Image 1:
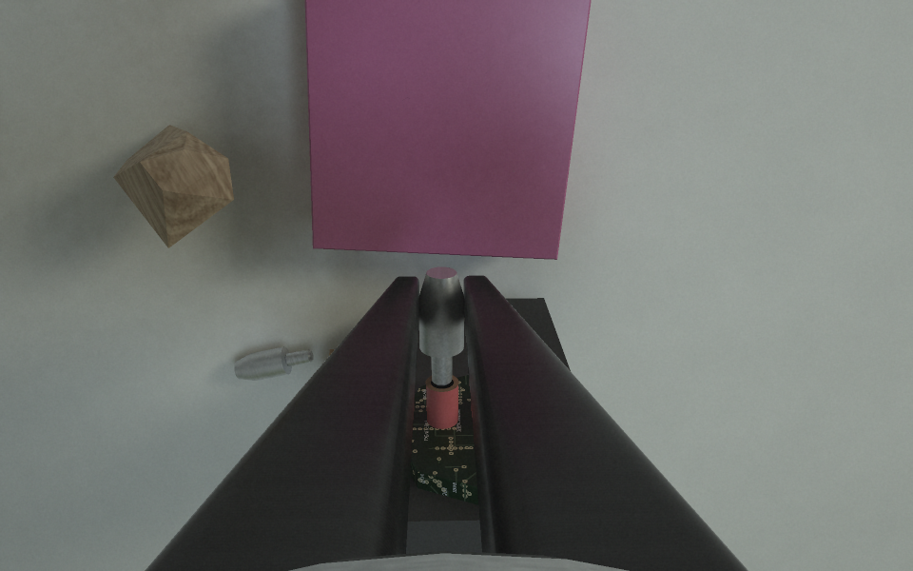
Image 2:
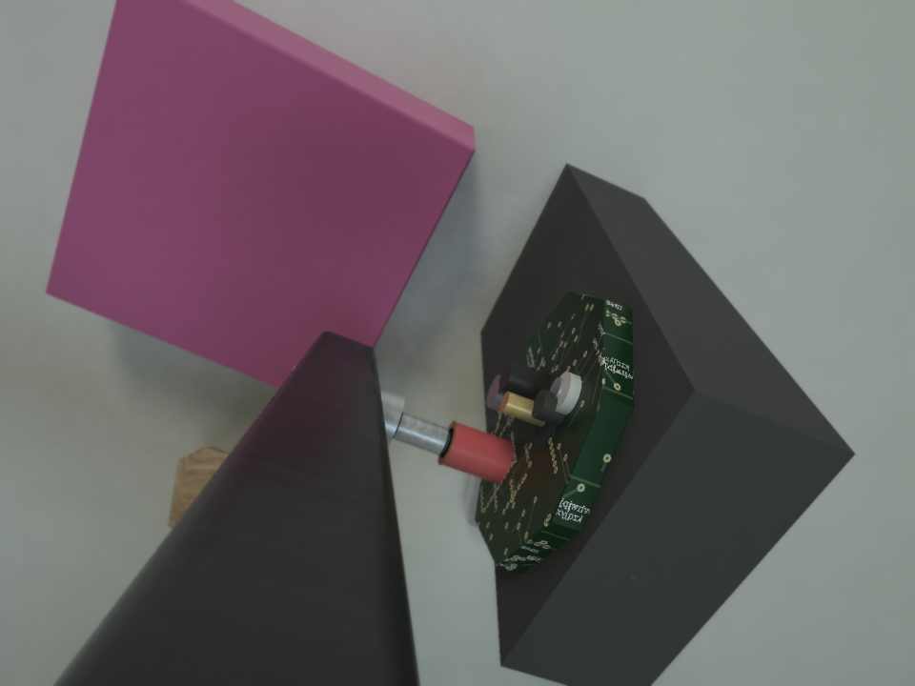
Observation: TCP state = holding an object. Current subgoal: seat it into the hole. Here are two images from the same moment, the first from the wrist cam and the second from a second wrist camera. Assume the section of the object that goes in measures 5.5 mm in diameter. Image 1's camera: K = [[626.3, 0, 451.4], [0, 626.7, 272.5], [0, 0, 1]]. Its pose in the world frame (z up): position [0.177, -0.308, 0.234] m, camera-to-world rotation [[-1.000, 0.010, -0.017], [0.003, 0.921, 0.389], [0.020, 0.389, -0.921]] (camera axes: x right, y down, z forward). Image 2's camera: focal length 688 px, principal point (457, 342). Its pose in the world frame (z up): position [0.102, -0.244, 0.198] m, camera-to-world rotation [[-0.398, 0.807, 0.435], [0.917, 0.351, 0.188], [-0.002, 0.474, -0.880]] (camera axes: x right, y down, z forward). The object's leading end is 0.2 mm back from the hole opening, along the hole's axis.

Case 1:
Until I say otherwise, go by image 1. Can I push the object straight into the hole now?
Yes. It's lined up and straight, so slide it straight in.
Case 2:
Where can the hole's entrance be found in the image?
(442, 382)
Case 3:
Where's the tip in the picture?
(441, 382)
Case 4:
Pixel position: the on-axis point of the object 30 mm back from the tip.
(441, 280)
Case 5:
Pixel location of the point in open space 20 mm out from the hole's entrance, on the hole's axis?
(441, 316)
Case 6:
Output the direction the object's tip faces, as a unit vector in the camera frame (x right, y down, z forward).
[0.00, 0.92, 0.39]
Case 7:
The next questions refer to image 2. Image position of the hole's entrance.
(447, 442)
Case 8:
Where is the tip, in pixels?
(446, 442)
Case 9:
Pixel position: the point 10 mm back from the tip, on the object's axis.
(398, 425)
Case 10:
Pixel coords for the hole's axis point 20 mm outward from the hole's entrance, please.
(349, 408)
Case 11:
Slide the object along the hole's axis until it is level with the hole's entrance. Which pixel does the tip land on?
(447, 443)
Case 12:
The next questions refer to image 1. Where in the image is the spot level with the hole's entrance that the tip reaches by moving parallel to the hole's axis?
(441, 382)
